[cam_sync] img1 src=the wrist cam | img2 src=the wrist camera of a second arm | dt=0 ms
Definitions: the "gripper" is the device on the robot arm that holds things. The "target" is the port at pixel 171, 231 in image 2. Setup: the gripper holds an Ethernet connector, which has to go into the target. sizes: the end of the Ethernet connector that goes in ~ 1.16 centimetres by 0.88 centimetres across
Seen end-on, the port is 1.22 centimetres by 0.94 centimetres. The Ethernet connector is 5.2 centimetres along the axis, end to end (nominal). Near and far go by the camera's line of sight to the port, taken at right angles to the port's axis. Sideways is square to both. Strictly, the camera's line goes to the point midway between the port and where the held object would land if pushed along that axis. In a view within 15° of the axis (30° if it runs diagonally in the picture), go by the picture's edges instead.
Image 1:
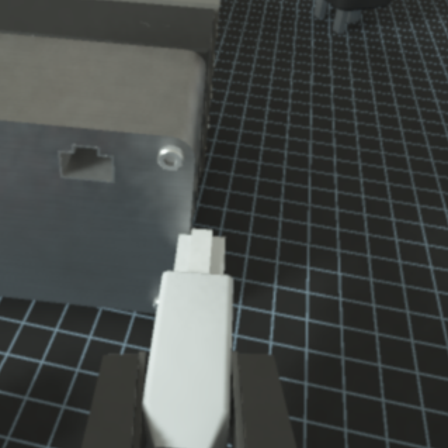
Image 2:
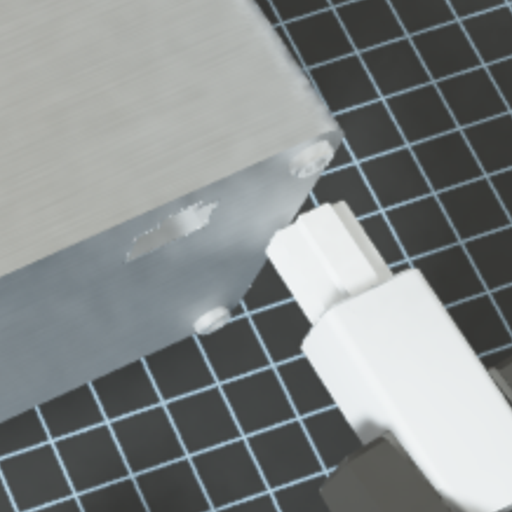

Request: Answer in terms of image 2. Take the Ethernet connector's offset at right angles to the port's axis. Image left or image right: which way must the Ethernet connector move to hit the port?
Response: Image left

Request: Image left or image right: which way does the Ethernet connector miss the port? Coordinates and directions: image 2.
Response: Image right

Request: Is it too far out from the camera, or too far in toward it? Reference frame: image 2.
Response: Too far out from the camera, 32.5 mm.
